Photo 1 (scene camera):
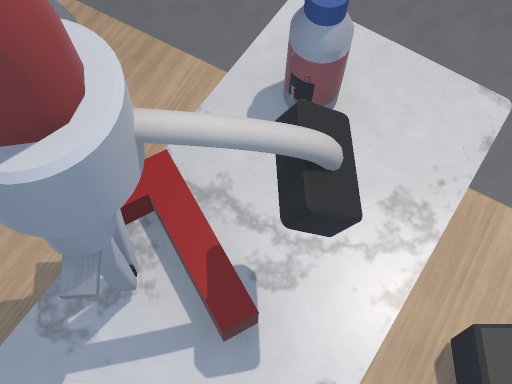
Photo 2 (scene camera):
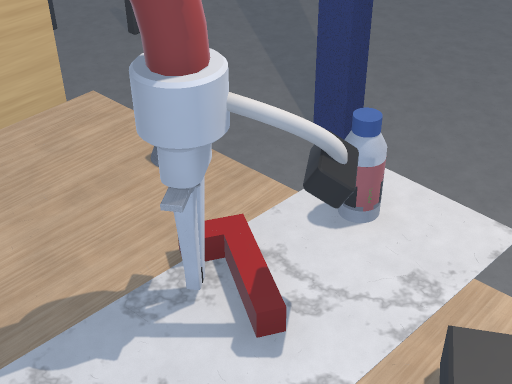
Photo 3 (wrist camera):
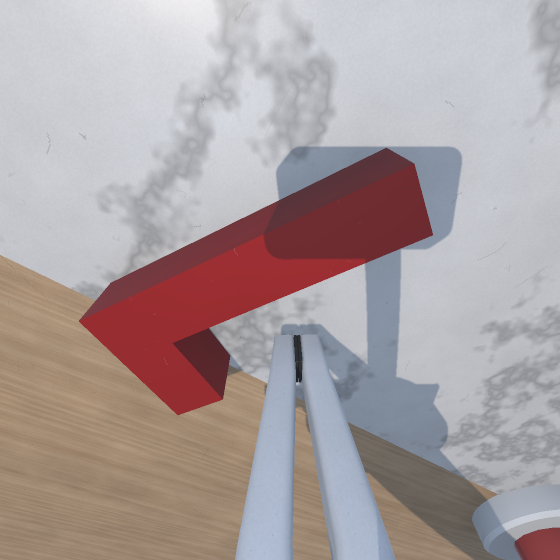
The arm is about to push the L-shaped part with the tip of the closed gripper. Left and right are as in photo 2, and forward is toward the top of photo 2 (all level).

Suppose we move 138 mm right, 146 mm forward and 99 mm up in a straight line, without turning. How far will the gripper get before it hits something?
All the way
